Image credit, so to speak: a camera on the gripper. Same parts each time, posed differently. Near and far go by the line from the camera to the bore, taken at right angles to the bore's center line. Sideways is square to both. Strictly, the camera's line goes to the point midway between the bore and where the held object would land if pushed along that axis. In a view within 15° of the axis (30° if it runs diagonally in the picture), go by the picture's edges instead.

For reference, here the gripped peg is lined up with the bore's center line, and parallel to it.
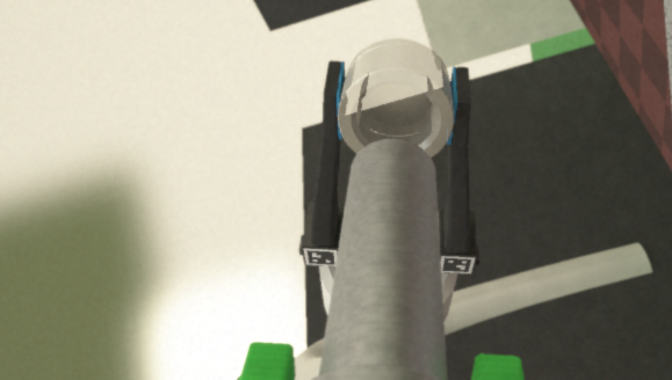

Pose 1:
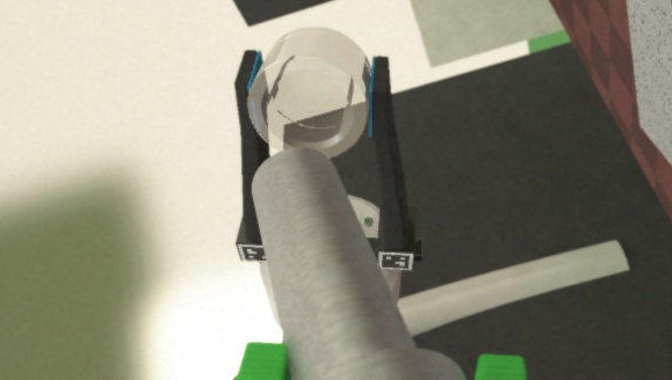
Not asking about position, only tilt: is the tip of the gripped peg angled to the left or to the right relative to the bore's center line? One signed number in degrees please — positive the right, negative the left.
-19

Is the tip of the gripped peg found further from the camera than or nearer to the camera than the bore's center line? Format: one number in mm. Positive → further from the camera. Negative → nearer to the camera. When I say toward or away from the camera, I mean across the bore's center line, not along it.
7.5

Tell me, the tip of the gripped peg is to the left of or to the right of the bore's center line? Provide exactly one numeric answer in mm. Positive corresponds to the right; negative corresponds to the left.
2.0

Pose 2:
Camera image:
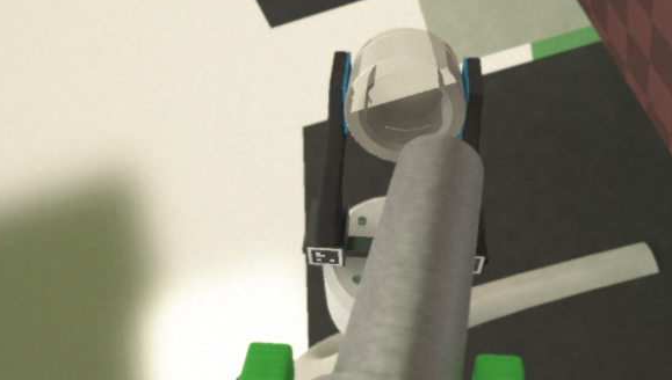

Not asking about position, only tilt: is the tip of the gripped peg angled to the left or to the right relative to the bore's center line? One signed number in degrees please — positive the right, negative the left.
10

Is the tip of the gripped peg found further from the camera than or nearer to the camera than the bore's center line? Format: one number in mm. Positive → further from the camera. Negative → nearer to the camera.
4.1

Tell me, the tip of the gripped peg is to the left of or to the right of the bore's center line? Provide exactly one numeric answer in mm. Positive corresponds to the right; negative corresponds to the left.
10.3

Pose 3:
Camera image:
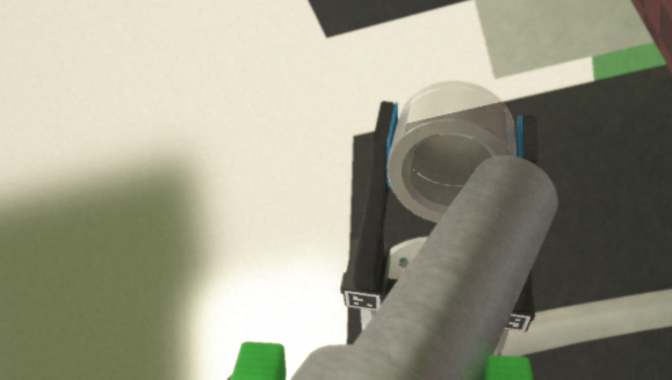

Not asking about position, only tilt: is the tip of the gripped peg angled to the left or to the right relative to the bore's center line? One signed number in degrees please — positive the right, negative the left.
20

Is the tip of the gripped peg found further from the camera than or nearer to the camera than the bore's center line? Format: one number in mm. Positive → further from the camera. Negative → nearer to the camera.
-0.8

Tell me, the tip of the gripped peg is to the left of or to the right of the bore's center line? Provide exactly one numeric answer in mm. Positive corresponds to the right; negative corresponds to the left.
18.0

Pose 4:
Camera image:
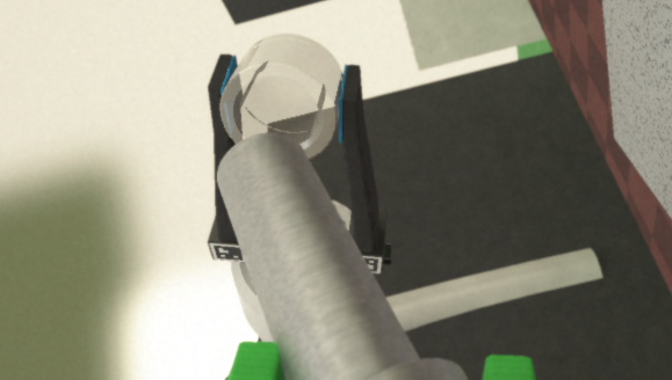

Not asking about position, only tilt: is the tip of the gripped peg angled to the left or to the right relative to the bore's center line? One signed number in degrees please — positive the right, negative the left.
-28

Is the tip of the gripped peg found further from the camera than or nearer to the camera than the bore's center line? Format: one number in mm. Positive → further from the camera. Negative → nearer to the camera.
-4.6

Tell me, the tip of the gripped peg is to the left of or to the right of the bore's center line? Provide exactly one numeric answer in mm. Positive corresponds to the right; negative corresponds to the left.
0.2

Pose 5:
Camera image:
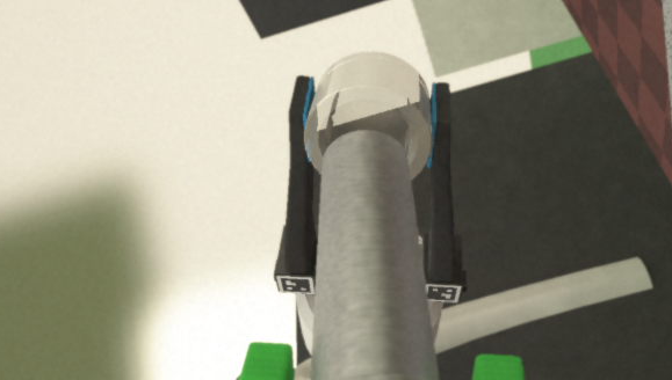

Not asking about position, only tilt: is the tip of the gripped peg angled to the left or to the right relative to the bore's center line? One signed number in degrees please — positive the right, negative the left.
-6

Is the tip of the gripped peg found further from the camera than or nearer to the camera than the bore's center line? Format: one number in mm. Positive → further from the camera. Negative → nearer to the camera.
0.4

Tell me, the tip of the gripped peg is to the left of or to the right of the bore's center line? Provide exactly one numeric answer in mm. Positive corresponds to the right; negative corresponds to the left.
-0.1

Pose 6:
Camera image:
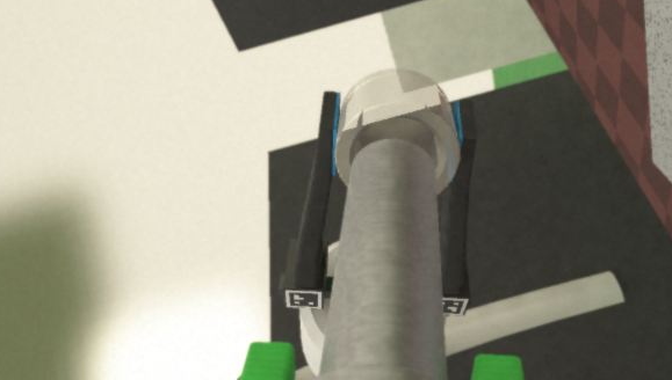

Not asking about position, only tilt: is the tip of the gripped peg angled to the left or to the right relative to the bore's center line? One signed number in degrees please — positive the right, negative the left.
3

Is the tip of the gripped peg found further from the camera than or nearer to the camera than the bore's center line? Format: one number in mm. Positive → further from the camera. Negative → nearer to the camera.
-2.3

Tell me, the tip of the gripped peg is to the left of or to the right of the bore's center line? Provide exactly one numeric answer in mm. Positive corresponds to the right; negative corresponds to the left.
-1.5
